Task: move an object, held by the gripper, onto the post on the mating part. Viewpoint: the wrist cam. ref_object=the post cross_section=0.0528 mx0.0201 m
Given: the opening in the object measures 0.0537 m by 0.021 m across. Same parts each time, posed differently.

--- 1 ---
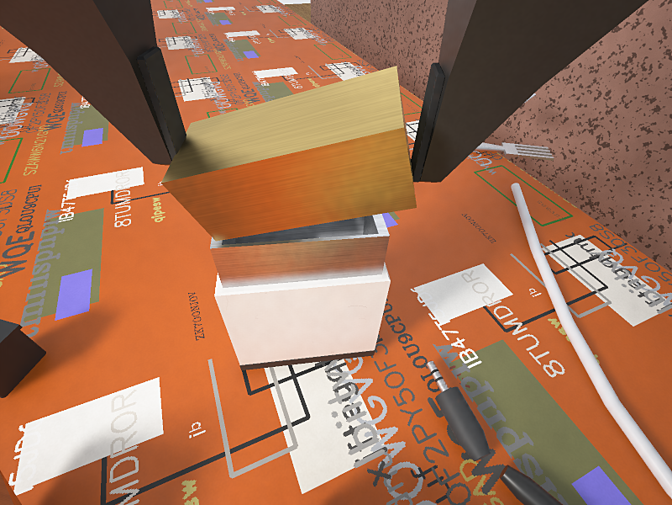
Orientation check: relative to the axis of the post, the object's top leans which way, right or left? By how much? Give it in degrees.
Left, 19°
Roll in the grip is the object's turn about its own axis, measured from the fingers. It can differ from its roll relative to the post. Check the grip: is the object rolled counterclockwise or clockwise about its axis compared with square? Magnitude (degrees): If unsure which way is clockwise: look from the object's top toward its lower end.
Counterclockwise, 1°
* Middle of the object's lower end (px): x=312, y=194
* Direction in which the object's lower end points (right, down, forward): [0.29, 0.57, 0.77]

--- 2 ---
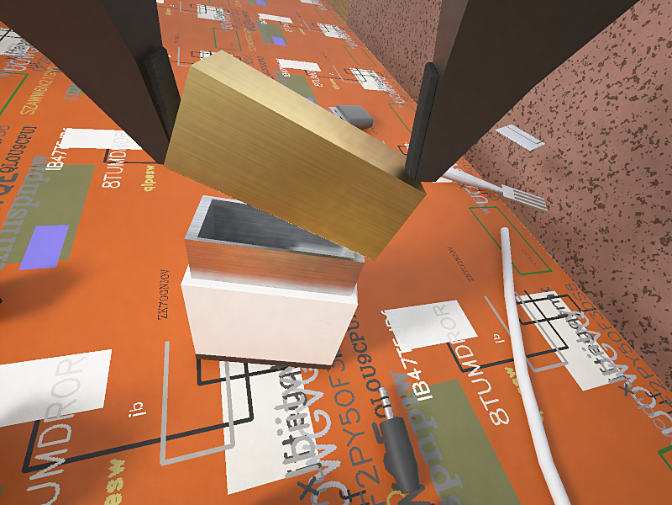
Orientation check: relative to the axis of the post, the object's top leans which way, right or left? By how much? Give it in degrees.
Right, 18°
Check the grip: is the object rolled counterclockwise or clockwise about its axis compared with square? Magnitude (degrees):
Counterclockwise, 5°
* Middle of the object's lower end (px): x=284, y=196
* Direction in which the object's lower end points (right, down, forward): [-0.49, 0.70, 0.52]

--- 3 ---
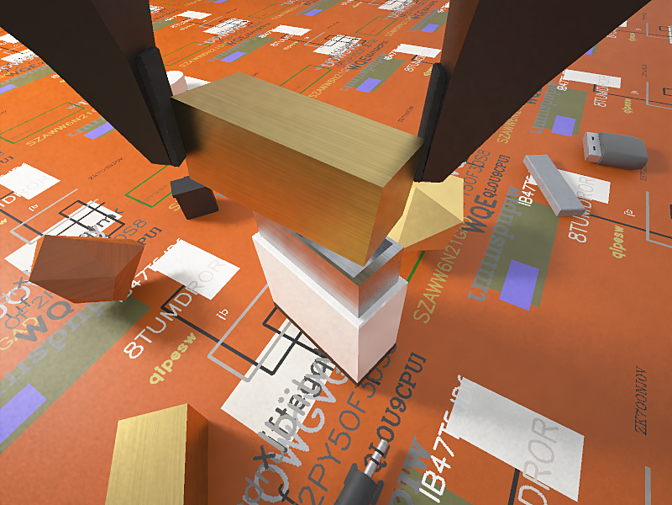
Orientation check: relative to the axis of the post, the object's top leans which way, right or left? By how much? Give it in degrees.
Right, 9°
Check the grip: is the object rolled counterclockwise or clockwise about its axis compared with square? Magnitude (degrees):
Clockwise, 27°
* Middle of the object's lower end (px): x=295, y=197
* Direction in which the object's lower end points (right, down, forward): [-0.10, 0.69, 0.72]

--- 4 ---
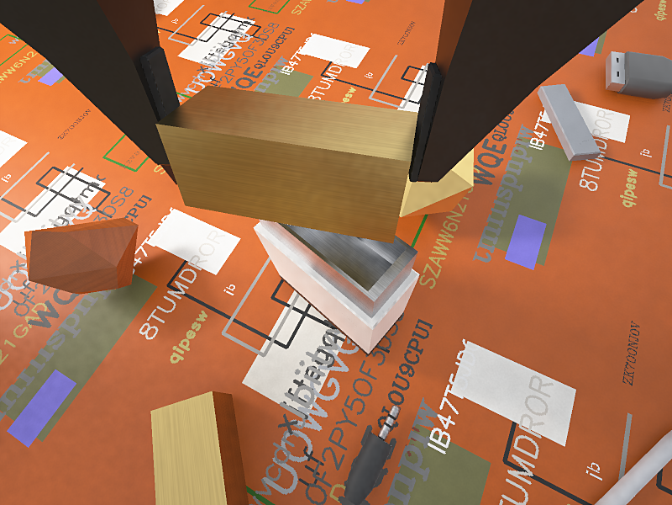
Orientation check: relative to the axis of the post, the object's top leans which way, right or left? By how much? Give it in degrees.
Right, 9°
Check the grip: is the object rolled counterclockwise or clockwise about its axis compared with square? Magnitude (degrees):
Clockwise, 9°
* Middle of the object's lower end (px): x=298, y=197
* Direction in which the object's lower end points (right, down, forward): [-0.03, 0.70, 0.72]

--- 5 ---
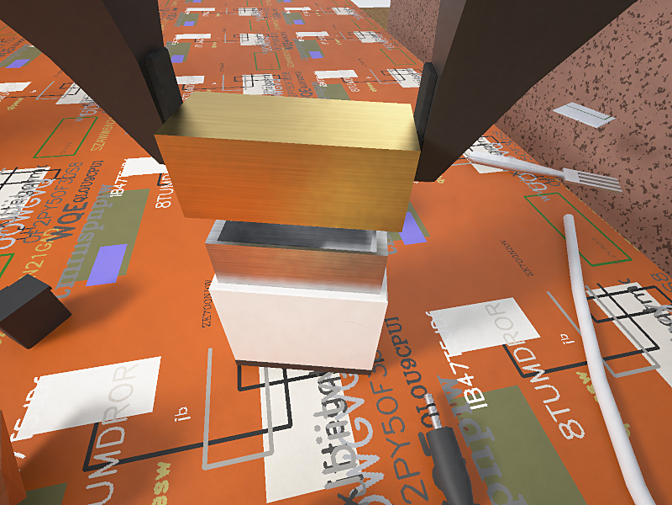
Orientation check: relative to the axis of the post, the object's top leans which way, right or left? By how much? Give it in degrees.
0°
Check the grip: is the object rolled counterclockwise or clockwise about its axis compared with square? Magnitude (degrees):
0°
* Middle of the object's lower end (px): x=299, y=197
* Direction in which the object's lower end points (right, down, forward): [-0.03, 0.70, 0.72]

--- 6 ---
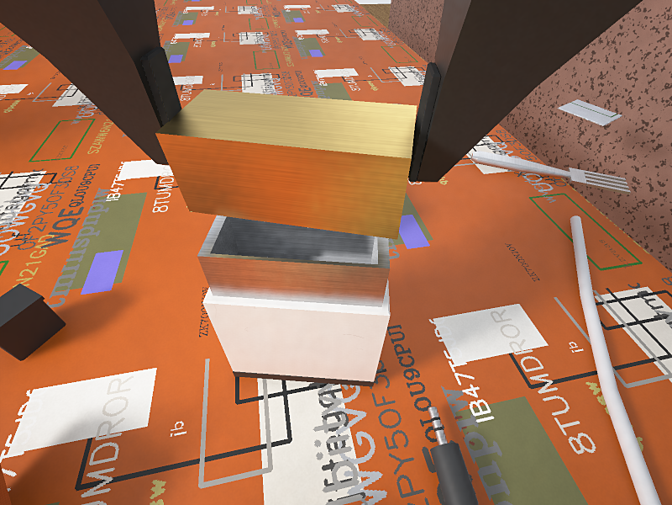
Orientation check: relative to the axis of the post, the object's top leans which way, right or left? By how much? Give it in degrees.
Left, 2°
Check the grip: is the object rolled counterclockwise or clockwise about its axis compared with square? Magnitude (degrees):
Clockwise, 8°
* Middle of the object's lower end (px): x=301, y=197
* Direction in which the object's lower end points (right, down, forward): [0.01, 0.67, 0.74]

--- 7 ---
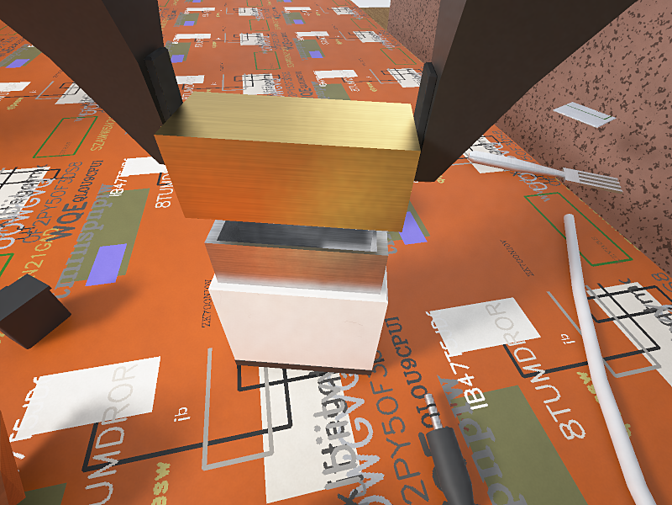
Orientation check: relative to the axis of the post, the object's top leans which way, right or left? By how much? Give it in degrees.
0°
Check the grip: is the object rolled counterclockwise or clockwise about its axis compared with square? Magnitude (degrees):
0°
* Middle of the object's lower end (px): x=299, y=197
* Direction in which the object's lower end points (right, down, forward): [-0.03, 0.70, 0.72]

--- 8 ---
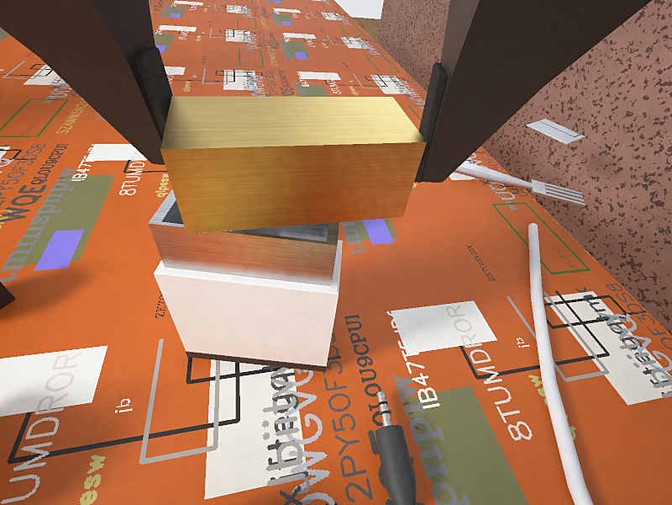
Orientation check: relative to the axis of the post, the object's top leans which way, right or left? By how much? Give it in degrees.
Left, 1°
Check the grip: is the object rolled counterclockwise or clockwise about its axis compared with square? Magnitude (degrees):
Counterclockwise, 17°
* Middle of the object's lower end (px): x=295, y=197
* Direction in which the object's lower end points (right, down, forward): [-0.10, 0.68, 0.73]
